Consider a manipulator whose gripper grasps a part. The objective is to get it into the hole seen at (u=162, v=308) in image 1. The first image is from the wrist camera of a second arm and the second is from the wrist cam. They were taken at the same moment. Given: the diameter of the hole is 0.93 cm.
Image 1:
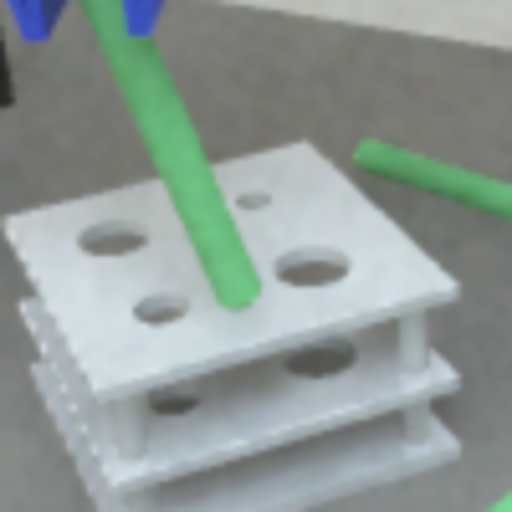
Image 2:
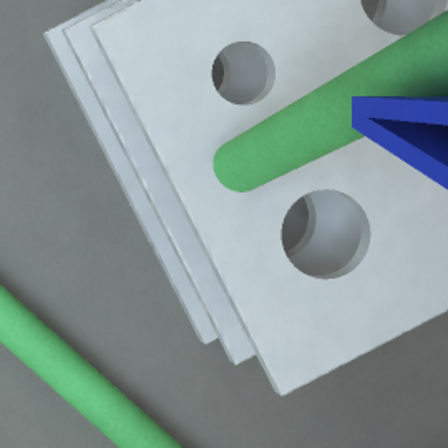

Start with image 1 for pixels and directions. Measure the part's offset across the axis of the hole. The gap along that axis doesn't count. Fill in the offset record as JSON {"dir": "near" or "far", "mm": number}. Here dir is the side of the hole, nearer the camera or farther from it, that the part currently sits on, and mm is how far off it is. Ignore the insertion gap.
{"dir": "near", "mm": 5}
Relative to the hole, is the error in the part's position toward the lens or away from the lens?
Toward the lens
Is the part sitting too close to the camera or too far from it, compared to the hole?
Too close
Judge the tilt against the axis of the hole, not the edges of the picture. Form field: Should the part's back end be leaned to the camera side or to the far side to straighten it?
The back end should be leaned 5.7° to the camera side.
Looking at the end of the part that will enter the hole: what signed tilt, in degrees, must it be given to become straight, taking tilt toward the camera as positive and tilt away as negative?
-5.7°
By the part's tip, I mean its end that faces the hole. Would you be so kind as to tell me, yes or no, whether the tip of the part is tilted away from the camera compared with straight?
No
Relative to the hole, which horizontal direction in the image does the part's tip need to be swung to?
Left
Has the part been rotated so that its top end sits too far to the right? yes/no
no
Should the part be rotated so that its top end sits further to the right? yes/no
yes
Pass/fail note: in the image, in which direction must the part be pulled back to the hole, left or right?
Left
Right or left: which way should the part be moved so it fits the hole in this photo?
left
